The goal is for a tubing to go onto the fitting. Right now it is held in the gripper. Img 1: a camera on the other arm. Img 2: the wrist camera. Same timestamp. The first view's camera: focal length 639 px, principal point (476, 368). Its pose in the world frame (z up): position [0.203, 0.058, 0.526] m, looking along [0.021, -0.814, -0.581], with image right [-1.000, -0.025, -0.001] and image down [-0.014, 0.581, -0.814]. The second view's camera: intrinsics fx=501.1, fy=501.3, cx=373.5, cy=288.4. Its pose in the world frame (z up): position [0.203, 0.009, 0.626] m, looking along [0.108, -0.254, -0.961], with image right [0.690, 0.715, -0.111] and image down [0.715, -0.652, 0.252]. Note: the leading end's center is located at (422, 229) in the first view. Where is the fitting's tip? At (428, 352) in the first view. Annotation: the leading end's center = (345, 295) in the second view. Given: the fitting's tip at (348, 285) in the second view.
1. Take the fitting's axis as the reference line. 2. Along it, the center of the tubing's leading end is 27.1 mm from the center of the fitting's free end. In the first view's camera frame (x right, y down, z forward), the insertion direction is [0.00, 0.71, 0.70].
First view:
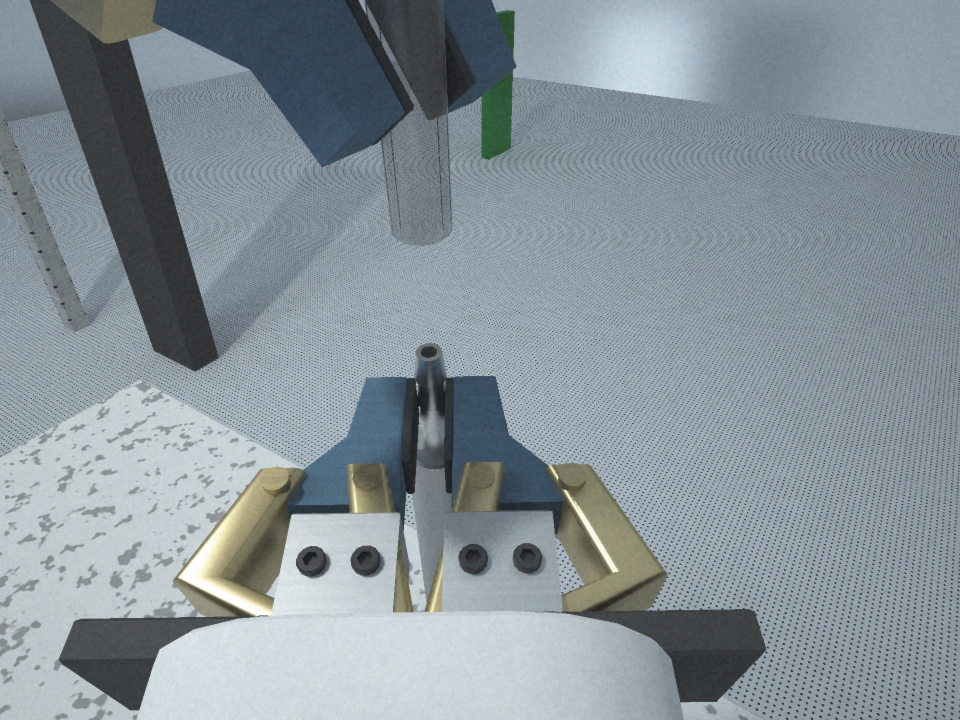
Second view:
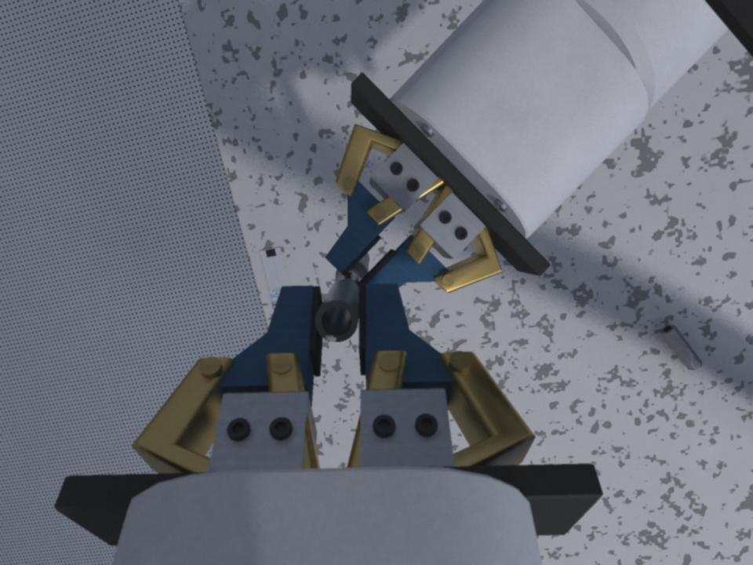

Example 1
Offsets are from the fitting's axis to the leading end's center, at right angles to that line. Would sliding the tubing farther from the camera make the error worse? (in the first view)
No
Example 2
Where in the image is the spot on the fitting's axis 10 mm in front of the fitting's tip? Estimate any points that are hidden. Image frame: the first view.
(425, 310)
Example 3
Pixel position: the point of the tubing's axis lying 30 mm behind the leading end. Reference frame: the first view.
(405, 20)
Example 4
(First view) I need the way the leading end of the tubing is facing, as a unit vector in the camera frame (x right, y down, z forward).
[0.01, 0.71, 0.70]
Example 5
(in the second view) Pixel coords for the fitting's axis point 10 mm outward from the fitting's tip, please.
(347, 289)
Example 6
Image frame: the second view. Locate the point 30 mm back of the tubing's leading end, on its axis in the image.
(338, 315)
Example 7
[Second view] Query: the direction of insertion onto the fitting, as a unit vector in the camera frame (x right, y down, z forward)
[-0.01, -0.14, 0.99]
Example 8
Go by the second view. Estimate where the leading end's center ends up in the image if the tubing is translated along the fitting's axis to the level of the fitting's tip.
(349, 282)
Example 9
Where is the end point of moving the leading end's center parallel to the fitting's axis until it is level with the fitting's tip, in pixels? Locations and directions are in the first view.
(431, 354)
